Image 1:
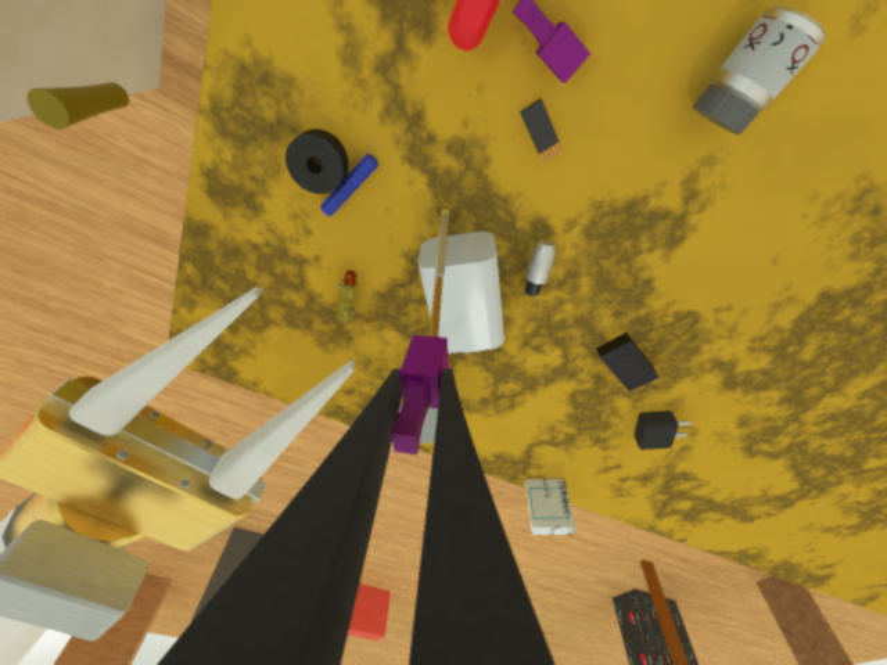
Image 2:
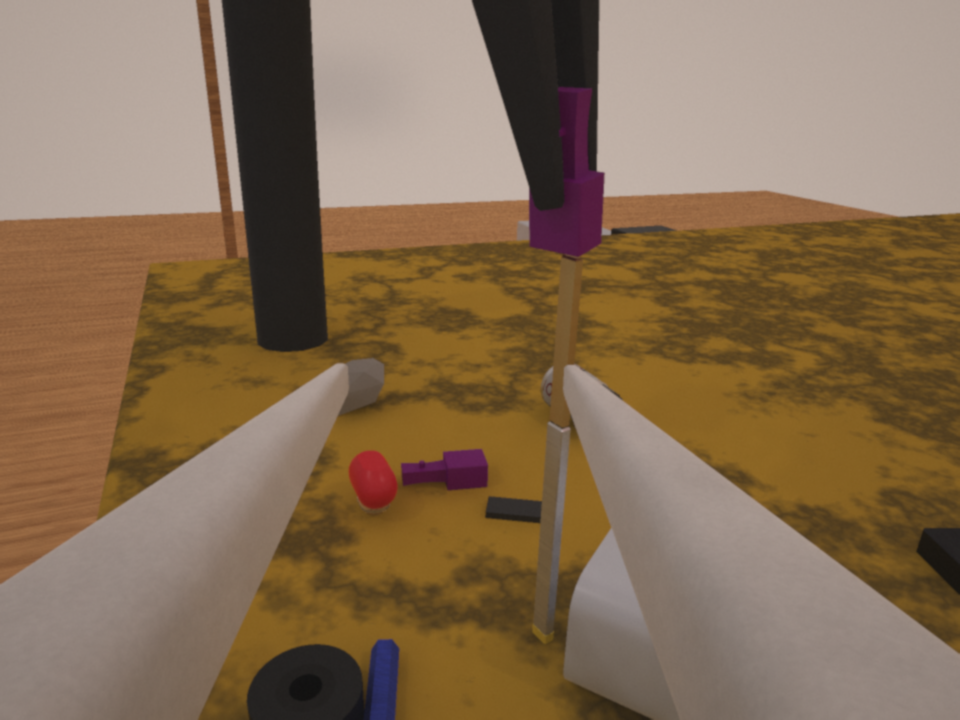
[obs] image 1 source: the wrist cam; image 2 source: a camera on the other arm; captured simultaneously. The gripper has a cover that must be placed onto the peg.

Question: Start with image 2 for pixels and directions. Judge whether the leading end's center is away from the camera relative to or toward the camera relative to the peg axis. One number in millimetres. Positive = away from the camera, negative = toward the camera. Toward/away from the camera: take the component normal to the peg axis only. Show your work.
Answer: Image 2: leading end at (565, 245), peg at (572, 256)
Image 1: leading end at (431, 352), peg at (432, 352)
Let g be the gap along the axis, d the offset away from image 2's camera, and s the offset to the right in image 2
s ≈ -2.3 mm
In image 2 it looks 3.1 mm out along the axis: 0.97 g + 0.23 d = 3.1
In image 1 it looks -0.3 mm across the axis (right is positive): 0.8 d + 0.6 s = -0.3
Solving: g = 2.9 mm, d = 1.3 mm
Final answer: 1.3
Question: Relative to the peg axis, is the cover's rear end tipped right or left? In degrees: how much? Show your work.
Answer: Leading end at (565, 245)
30 mm back along its center line: (567, 141)
If it were straight, that would be at (573, 139)
The difference has a component of 5.1 px left
At about 3.61 px/mm, that's 5.1 / 3.61 = 1.4 mm
Its rear end leans asin(1.4 / 30) = 3° that way, so its leading end points right
Final answer: left, 3 deg
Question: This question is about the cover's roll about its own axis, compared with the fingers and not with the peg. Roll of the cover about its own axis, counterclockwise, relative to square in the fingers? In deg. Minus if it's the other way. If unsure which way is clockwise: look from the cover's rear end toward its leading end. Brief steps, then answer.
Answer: Across its leading end, its midline runs from (540, 240) to (591, 250)
Square in the fingers, that would run from (540, 240) to (591, 250)
So it's rolled about 0°
Final answer: 0
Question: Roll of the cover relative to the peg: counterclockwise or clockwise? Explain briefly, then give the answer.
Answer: Across its leading end, its midline runs from (540, 240) to (591, 250)
Matched to the peg, that would run from (546, 238) to (585, 252)
So it's rolled about 18° counterclockwise
Final answer: counterclockwise
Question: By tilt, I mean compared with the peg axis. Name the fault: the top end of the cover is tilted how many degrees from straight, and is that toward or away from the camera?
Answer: 7 degrees toward the camera
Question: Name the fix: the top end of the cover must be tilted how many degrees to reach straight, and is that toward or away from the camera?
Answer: 7 degrees away from the camera
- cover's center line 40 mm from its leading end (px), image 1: (407, 435)
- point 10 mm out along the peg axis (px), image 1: (430, 369)
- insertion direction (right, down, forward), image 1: [0.04, -0.62, 0.78]
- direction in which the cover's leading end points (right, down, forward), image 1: [0.17, -0.63, 0.75]
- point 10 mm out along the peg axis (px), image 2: (574, 222)
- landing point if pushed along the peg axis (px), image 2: (564, 254)
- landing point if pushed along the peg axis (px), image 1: (431, 347)
